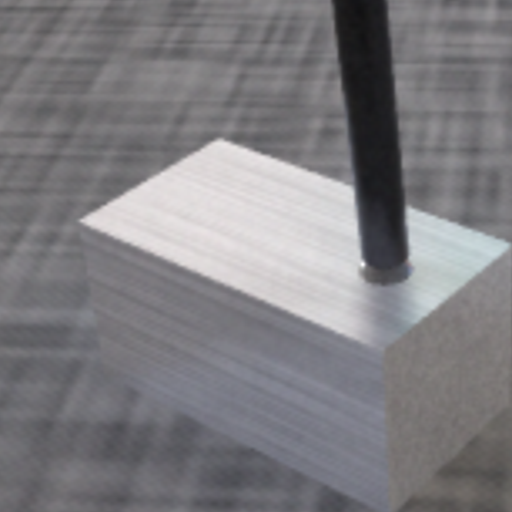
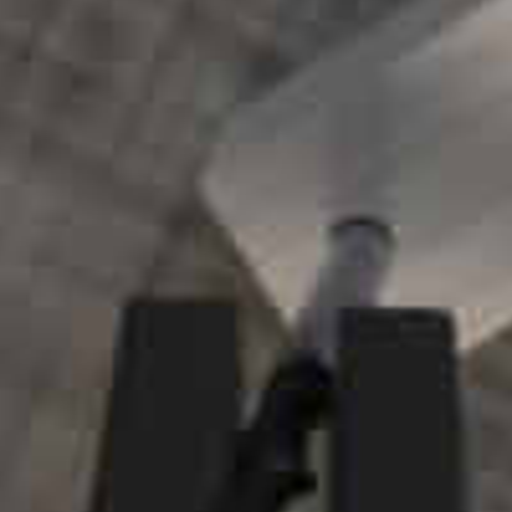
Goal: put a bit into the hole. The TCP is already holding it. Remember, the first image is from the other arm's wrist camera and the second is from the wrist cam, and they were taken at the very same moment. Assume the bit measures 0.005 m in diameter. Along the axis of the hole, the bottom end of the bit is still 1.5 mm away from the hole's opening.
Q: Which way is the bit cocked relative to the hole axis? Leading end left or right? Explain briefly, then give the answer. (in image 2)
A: Leading end at (361, 255)
30 mm back along its center line: (313, 375)
If it were straight, that would be at (346, 412)
The difference has a component of 36.8 px left
At about 16.29 px/mm, that's 36.8 / 16.29 = 2.3 mm
Its rear end leans asin(2.3 / 30) = 4° that way, so its leading end points right
Answer: Right
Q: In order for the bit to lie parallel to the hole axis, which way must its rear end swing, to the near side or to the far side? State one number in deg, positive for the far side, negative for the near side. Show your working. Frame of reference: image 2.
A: If it were straight, the bit would be seen about 18° from end-on
It's seen about 15° from end-on
Its rear end leans 18 - 15 = 3° to the near side, so its leading end points to the far side
Answer: 3
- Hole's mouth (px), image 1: (385, 269)
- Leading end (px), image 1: (385, 257)
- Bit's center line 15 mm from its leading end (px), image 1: (373, 133)
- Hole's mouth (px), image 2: (360, 248)
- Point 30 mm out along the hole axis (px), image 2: (346, 401)
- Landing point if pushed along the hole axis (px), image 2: (361, 249)
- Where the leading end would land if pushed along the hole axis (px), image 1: (386, 269)
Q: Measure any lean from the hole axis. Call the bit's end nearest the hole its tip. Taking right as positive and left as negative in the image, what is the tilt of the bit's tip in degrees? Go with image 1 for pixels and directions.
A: 3°
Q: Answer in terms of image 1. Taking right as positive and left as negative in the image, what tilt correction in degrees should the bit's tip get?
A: -3°
